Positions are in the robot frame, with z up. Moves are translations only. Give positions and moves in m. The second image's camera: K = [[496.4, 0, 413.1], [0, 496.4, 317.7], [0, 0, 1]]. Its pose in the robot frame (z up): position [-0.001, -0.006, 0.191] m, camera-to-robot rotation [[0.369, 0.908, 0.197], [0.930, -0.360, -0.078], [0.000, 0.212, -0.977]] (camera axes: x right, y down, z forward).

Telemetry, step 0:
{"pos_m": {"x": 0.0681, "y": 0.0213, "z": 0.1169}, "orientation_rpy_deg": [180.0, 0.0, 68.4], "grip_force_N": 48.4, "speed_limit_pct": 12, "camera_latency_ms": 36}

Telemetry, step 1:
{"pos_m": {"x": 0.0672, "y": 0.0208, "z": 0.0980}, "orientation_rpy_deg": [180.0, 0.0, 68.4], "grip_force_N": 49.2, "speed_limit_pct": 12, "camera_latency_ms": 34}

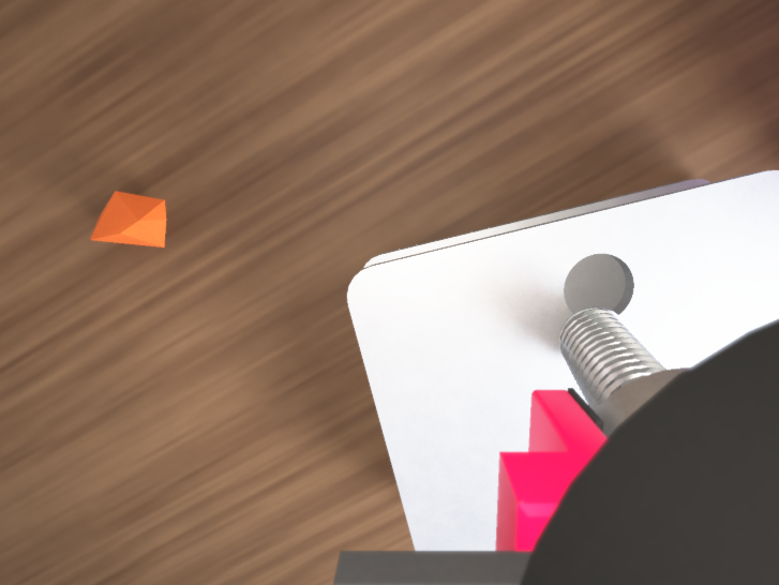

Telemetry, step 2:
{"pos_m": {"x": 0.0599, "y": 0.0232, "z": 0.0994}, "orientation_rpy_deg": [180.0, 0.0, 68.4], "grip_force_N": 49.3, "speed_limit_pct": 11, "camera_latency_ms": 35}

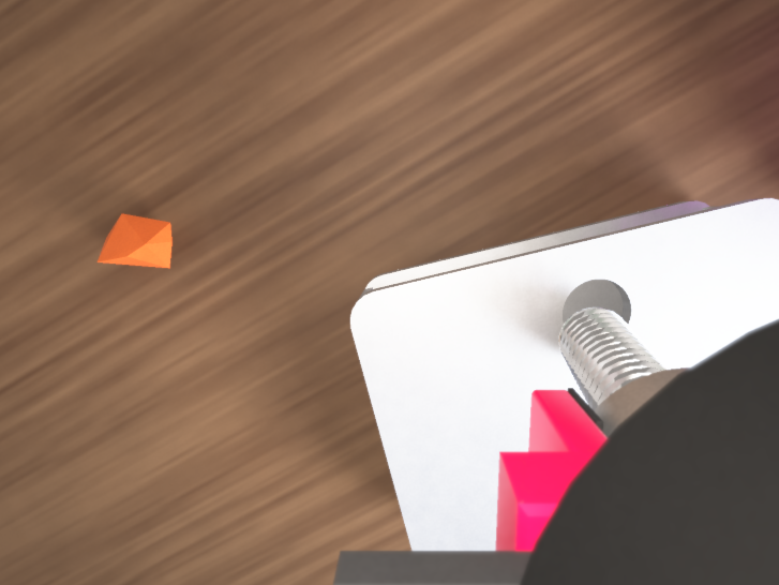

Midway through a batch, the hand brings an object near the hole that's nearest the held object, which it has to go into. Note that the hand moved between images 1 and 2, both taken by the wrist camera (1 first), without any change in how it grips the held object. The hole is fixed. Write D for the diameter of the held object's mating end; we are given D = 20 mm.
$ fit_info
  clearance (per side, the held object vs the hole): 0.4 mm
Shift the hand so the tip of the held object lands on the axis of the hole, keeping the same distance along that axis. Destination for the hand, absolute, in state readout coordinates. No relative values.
{"x": 0.0552, "y": 0.0281, "z": 0.0994}
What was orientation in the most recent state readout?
[180.0, 0.0, 68.4]
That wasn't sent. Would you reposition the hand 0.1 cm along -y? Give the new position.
{"x": 0.0599, "y": 0.0222, "z": 0.0994}
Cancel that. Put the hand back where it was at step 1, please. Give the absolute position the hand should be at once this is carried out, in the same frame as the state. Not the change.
{"x": 0.0672, "y": 0.0208, "z": 0.0980}
